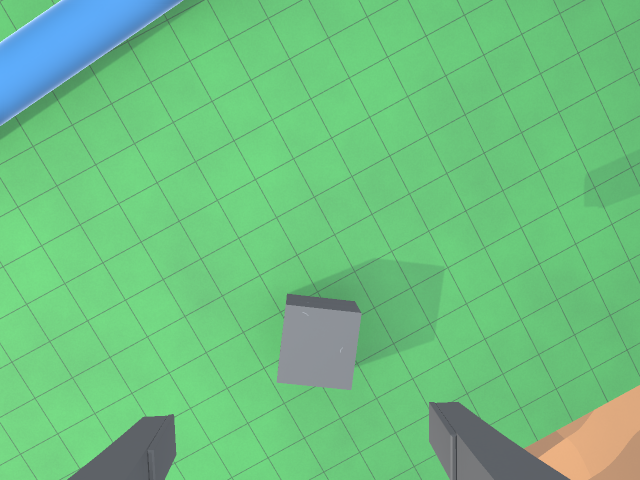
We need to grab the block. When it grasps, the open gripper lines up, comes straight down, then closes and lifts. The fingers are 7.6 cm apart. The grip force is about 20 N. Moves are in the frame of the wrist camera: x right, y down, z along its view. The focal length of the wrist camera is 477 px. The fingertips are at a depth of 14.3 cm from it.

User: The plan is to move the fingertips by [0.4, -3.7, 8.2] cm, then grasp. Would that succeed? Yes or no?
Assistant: No

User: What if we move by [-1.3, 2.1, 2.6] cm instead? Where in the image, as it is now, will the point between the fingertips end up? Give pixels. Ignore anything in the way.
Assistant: [270, 458]

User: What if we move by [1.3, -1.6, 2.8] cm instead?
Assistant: [343, 352]

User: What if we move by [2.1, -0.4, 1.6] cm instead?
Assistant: [368, 397]

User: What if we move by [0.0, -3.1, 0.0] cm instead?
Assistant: [303, 323]

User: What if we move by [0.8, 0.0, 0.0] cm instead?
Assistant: [330, 427]

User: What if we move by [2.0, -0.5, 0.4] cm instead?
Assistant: [370, 408]
